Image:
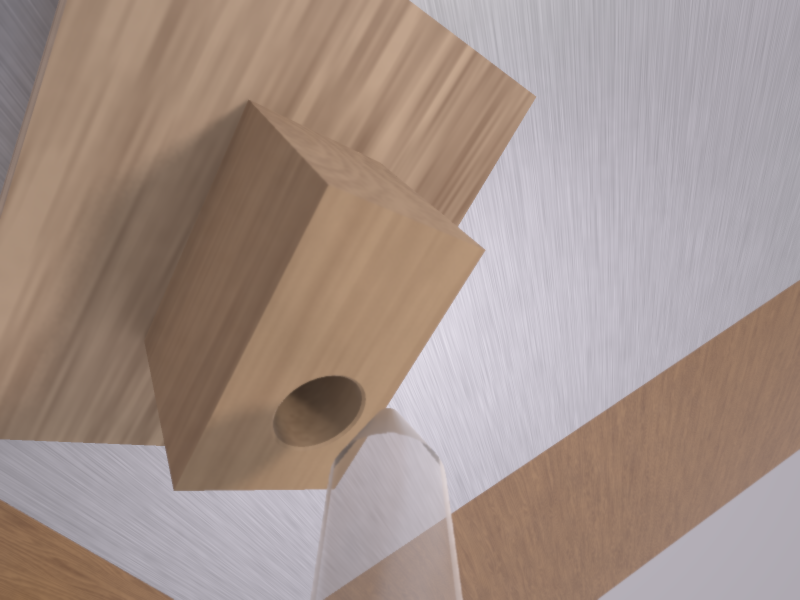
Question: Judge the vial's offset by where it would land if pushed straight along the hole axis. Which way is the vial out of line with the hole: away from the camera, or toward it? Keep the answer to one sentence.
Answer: It is out of line toward the camera.
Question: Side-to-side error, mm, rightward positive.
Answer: 16 mm
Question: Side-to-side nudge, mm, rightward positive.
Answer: -16 mm
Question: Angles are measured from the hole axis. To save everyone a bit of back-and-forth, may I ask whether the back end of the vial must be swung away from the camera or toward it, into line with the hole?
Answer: Away
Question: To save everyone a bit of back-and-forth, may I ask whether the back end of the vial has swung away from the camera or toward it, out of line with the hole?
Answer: Toward
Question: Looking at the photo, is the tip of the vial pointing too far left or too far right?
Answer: It's pointing too far right.
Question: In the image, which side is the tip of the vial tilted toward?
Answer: Right
